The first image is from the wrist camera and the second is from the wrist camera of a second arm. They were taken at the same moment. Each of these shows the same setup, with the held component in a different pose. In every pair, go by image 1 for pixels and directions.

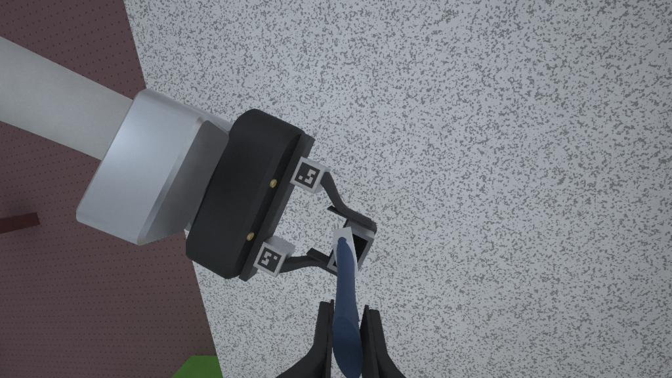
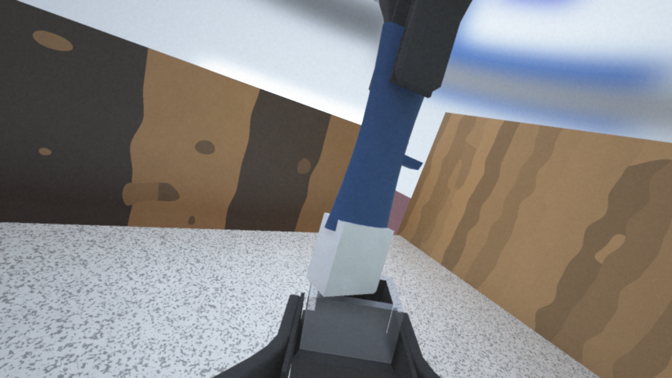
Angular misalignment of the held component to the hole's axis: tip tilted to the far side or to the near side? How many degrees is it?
8.0° to the near side

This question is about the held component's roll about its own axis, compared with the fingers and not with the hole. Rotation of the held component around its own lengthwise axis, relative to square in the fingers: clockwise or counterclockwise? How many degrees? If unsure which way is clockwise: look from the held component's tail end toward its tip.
20.1° counterclockwise

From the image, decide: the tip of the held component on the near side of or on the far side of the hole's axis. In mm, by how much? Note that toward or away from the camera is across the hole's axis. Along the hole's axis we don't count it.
5 mm to the near side

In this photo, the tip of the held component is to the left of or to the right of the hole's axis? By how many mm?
4 mm left
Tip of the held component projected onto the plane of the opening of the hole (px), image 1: (345, 242)
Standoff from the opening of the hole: 2 mm

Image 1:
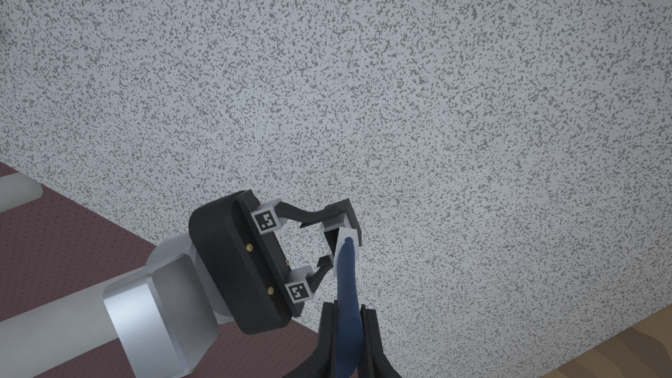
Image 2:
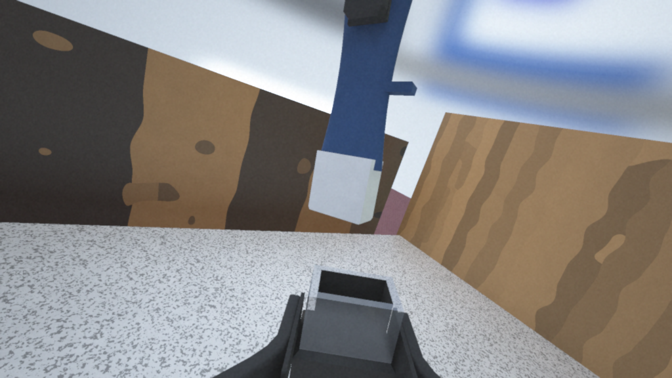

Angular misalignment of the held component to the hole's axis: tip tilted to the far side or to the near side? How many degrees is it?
2.2° to the far side

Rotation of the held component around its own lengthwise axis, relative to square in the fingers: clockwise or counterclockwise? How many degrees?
0.0°

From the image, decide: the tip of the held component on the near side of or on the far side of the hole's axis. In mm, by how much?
11 mm to the near side

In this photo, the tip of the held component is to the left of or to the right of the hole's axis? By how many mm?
4 mm right
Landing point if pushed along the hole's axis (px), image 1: (347, 229)
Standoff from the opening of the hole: 19 mm
